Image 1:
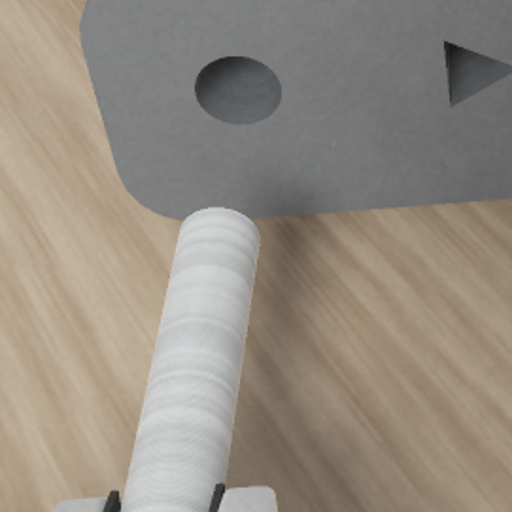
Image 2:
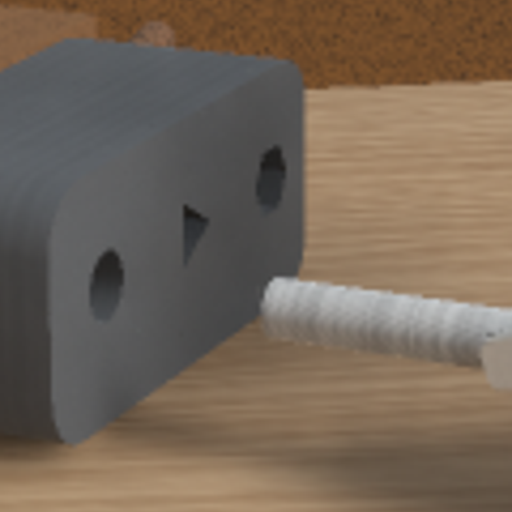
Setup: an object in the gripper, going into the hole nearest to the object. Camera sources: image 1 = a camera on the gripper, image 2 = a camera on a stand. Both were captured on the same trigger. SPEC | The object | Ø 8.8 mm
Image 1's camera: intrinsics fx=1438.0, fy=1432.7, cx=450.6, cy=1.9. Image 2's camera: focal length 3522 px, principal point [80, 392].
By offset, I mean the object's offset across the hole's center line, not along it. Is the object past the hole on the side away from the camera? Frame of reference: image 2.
Yes
